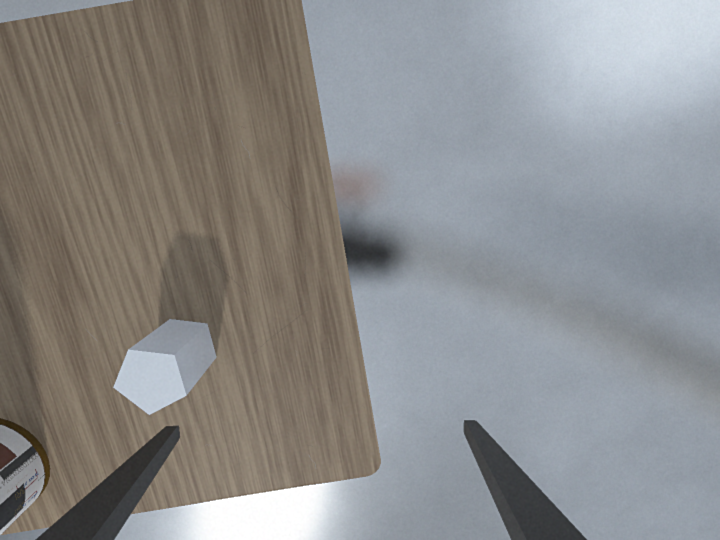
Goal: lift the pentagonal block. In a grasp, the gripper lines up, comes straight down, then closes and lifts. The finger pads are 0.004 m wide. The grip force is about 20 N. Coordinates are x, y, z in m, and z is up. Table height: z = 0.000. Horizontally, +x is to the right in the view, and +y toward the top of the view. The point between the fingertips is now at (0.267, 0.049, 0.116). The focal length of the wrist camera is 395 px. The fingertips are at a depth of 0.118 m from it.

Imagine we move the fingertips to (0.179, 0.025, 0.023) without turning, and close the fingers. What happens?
It's held firmly, and lifts cleanly.

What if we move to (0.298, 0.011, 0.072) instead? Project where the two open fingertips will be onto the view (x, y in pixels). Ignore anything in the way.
(303, 447) and (499, 443)

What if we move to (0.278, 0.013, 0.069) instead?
(258, 438) and (453, 434)

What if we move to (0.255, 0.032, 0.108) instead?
(156, 464) and (416, 458)

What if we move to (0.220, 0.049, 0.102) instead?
(55, 406) and (313, 402)
